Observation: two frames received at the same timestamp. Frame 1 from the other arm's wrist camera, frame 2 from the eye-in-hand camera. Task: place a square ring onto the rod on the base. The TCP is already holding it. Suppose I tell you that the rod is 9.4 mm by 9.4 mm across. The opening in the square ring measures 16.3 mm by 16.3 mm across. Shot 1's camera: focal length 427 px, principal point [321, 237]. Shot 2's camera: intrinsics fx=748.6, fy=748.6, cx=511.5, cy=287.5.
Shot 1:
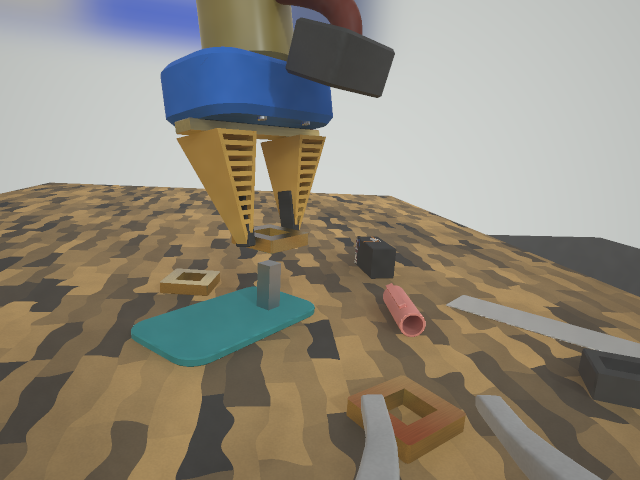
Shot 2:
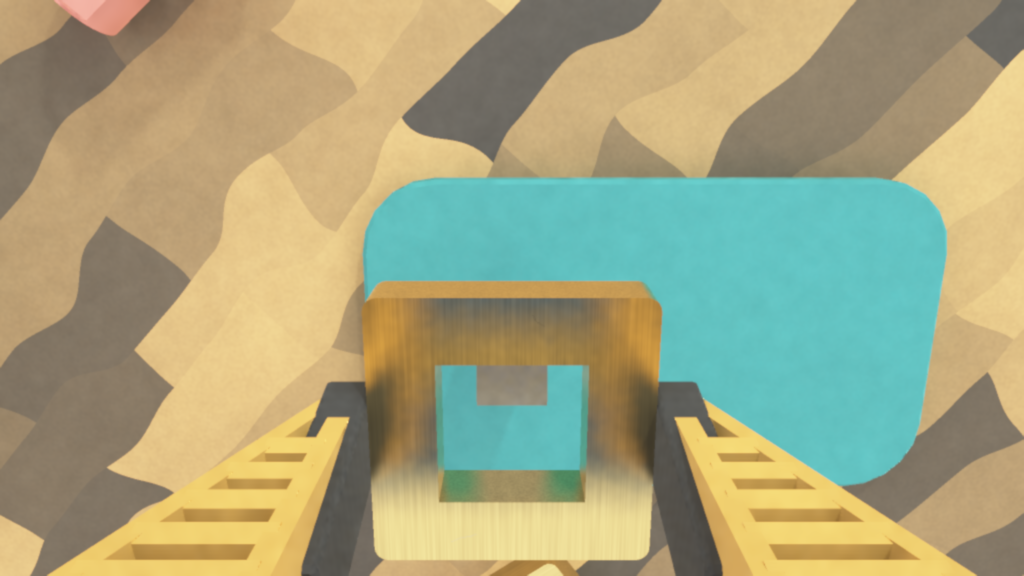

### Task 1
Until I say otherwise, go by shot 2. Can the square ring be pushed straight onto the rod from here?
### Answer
Yes. It's lined up and straight, so guide it straight on.

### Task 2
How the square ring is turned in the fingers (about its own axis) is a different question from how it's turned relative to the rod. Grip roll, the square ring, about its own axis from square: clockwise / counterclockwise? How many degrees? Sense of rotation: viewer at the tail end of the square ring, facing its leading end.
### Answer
0.0 deg

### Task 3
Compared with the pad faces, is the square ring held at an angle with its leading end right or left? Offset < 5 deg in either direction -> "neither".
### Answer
neither

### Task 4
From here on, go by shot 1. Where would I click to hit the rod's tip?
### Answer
[269, 263]

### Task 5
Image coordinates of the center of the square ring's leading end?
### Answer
[270, 244]

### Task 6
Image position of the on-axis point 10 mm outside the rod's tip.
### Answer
[270, 246]

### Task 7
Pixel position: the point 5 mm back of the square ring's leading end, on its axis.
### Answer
[270, 235]

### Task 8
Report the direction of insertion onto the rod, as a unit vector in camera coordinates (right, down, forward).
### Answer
[-0.06, 0.97, 0.22]

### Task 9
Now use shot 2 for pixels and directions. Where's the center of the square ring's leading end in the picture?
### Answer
[512, 408]

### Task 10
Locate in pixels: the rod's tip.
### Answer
[512, 372]

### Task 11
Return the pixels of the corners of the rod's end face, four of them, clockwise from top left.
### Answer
[475, 338], [548, 338], [547, 405], [476, 405]

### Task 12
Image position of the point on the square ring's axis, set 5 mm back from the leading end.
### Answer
[512, 427]

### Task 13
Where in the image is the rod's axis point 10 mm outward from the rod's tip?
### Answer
[512, 404]

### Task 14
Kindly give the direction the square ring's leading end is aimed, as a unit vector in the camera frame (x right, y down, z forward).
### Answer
[0.00, -0.27, 0.96]

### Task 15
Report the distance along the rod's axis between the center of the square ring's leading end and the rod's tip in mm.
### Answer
11 mm

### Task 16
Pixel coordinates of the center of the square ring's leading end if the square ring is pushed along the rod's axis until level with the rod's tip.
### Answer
[512, 372]

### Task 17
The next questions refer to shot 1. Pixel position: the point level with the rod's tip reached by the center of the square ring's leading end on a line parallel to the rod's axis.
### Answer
[269, 263]
